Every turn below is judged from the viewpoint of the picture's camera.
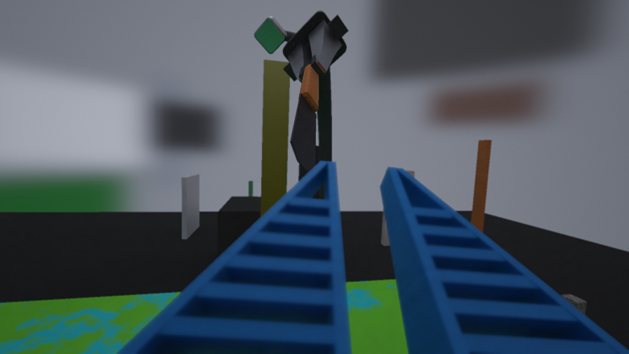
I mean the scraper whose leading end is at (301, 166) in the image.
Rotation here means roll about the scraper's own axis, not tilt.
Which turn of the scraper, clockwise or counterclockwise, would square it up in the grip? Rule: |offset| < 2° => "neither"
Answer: counterclockwise

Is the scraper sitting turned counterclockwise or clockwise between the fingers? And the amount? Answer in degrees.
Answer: clockwise, 7°
